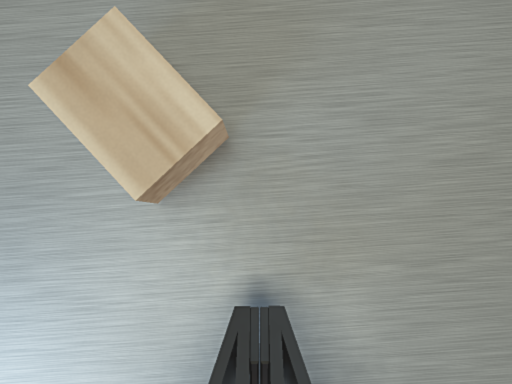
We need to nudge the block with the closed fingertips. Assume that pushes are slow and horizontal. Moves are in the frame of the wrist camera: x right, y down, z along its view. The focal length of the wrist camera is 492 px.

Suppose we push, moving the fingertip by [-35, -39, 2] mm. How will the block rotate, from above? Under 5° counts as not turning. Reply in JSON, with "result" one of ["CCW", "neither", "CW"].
{"result": "CW"}

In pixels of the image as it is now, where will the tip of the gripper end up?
[127, 172]
